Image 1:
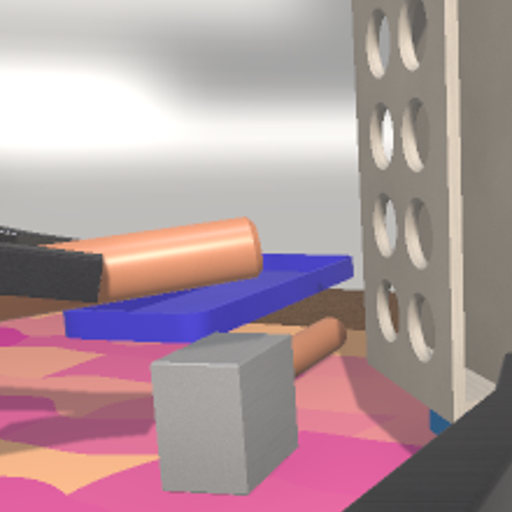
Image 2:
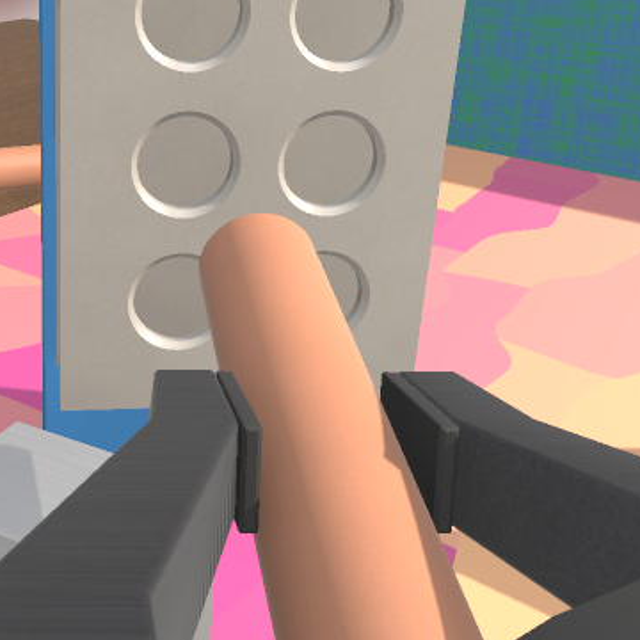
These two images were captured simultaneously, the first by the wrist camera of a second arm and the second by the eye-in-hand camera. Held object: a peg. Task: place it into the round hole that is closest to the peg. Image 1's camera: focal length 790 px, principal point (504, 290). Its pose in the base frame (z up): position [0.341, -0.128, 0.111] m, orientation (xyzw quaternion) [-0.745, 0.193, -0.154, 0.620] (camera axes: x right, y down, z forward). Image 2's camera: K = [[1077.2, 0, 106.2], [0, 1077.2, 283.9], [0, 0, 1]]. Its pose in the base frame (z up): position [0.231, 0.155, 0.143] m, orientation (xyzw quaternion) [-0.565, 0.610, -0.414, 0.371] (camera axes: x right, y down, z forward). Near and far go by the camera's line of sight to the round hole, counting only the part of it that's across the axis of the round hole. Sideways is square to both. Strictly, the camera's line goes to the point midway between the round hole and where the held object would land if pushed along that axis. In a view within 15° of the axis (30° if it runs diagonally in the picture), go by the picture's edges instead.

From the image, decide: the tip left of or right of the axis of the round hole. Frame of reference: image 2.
Right
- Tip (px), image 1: (257, 246)
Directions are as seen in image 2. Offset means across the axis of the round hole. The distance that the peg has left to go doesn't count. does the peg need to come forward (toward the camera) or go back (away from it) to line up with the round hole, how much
forward, 5.4 mm
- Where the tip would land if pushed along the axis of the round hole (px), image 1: (390, 237)
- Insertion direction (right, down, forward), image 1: [0.88, -0.10, 0.47]
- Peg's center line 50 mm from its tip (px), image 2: (315, 451)
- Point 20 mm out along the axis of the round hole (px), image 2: (203, 197)
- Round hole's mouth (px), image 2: (186, 165)
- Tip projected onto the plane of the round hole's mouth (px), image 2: (209, 182)
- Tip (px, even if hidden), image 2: (255, 261)
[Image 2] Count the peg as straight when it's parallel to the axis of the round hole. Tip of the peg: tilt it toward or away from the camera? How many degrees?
Away, 3°
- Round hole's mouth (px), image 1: (384, 225)
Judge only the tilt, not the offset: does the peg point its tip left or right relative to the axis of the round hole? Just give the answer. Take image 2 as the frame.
Right
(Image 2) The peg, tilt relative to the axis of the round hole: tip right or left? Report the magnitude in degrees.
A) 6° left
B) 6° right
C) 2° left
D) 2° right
B
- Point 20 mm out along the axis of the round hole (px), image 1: (325, 228)
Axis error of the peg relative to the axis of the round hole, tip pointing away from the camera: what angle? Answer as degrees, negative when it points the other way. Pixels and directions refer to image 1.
-4
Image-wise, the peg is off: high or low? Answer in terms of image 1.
Low
